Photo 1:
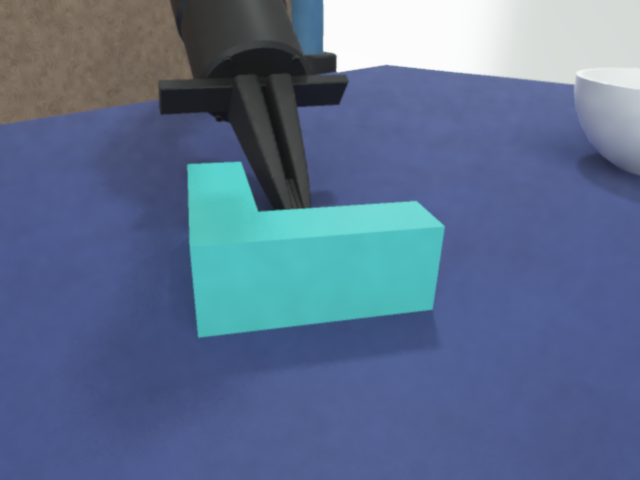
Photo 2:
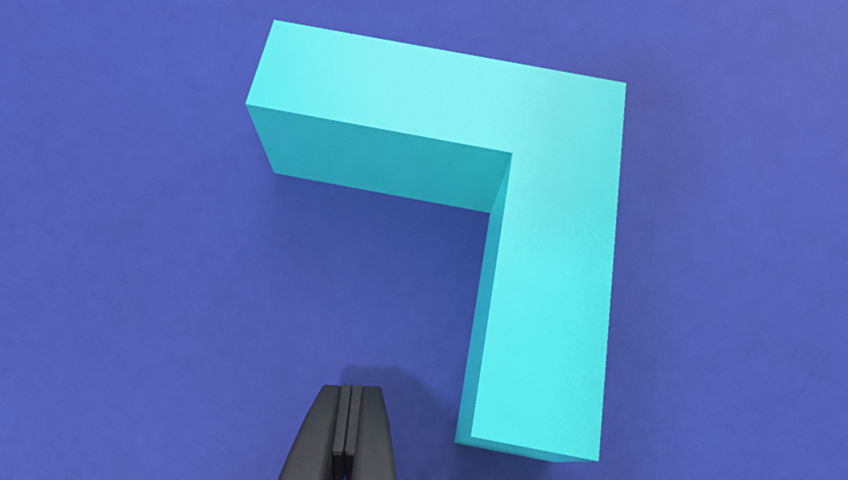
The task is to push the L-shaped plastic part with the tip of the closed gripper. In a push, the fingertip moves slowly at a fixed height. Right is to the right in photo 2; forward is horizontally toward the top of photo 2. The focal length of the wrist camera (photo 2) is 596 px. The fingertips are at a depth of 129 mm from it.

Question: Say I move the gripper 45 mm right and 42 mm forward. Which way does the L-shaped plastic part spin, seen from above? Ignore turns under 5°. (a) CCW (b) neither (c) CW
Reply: a

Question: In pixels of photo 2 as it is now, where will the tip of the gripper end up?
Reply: [543, 220]
